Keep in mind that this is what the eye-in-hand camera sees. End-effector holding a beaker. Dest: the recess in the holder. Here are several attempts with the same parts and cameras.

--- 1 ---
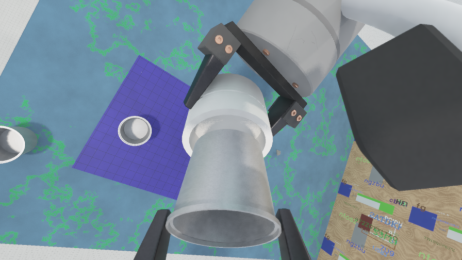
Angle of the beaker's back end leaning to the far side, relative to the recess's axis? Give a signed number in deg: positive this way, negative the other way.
0
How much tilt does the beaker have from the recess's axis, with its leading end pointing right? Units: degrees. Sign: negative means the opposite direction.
2
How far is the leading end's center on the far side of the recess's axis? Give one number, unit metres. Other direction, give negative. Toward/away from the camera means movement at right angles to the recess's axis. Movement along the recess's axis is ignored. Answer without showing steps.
-0.006
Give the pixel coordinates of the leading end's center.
[227, 153]
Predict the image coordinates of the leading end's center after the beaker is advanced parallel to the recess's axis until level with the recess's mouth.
[228, 138]
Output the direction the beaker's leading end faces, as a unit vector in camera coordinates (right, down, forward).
[0.03, -0.69, 0.72]

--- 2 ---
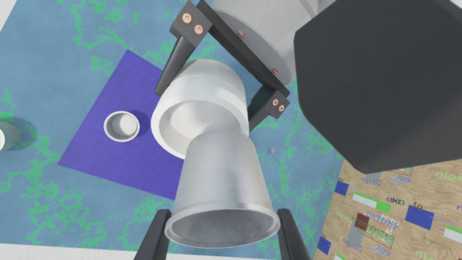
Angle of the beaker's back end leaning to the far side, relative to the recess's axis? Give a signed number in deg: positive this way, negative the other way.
-1
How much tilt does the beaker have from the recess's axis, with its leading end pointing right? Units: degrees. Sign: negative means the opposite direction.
-3
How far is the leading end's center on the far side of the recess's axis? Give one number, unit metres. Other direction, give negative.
0.003
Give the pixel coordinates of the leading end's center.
[221, 153]
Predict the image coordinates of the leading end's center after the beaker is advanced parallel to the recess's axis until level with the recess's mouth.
[221, 139]
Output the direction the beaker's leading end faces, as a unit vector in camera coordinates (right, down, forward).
[-0.06, -0.69, 0.72]
